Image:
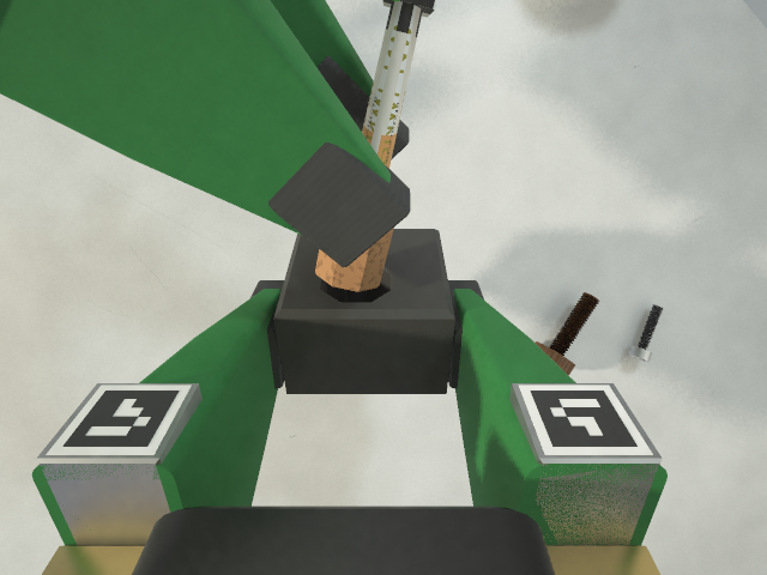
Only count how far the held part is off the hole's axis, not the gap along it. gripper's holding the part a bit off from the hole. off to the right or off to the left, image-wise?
to the left
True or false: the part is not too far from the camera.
True
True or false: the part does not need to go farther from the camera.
False
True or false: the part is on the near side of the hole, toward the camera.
True
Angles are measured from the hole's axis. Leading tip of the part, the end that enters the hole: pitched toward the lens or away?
Toward the lens
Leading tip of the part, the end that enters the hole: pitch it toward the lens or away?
Away
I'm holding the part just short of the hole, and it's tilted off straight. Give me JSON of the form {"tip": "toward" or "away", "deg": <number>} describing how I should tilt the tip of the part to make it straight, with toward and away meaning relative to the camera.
{"tip": "away", "deg": 10}
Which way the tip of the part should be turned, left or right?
It should be turned to the right.
